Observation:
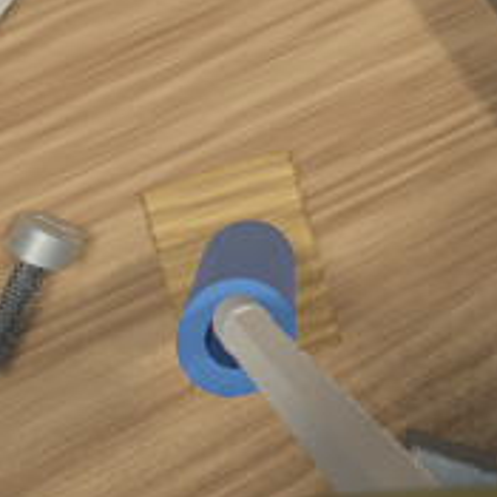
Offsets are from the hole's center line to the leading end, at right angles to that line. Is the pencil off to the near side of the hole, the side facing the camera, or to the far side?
near

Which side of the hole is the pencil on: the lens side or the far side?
the lens side

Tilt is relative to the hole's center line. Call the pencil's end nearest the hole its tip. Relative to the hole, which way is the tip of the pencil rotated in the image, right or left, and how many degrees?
Left, 12.5 degrees

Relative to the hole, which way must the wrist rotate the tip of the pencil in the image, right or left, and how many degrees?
Right, 12.5 degrees

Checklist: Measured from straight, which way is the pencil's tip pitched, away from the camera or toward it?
The tip is pitched 6.5° away from the camera.

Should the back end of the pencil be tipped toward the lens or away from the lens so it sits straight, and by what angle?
Away from the lens, 6.5°

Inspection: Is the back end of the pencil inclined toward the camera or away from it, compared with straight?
The back end is inclined 6.5° toward the camera.
